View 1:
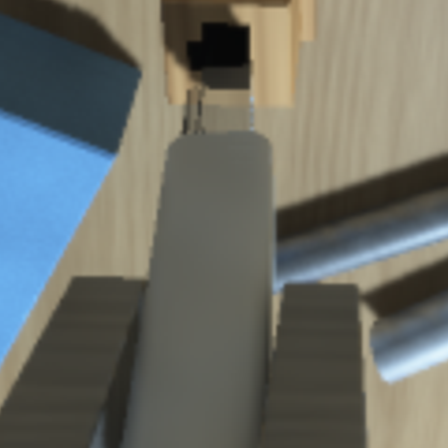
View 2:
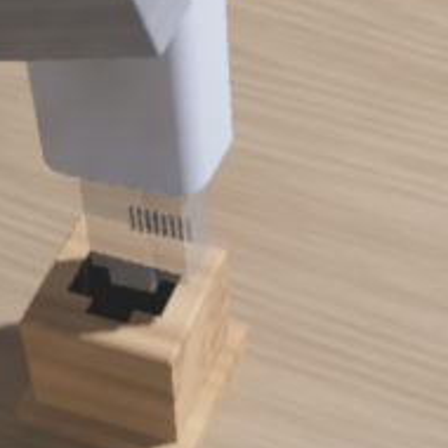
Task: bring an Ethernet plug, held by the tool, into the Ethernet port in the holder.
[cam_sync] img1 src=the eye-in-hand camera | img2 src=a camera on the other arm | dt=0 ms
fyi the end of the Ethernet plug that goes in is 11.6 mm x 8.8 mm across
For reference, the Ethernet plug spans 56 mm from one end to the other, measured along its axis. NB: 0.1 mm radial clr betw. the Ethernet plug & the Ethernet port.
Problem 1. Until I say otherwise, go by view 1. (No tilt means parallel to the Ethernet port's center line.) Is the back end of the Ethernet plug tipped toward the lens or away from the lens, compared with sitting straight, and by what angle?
Toward the lens, 5°
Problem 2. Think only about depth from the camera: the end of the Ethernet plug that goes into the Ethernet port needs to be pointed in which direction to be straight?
Toward the camera
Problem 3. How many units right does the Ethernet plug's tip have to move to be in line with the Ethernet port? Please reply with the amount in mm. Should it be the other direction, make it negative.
-1.5
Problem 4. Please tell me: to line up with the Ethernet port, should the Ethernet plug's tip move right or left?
left
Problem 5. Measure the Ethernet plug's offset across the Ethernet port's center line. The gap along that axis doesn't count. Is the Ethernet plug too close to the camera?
No.
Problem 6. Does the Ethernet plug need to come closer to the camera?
Yes.
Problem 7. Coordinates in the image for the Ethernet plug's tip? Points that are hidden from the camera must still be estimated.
[228, 100]
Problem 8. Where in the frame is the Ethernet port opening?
[226, 56]
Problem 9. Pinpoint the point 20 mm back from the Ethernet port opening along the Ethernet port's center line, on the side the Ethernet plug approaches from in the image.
[201, 176]
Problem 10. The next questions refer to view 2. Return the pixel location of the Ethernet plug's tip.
[151, 257]
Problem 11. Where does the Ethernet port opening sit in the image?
[124, 283]
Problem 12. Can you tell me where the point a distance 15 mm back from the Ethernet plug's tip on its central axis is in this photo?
[138, 150]
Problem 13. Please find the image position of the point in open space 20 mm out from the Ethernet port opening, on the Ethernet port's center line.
[110, 158]
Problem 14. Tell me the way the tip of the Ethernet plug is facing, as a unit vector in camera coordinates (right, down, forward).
[0.03, 0.66, 0.75]
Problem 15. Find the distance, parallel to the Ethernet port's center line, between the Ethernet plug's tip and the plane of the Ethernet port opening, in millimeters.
4.7 mm
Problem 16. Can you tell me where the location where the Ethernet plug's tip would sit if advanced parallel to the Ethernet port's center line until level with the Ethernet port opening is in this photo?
[153, 284]
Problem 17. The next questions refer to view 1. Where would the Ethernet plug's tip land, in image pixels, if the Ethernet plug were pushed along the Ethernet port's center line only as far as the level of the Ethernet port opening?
[233, 74]
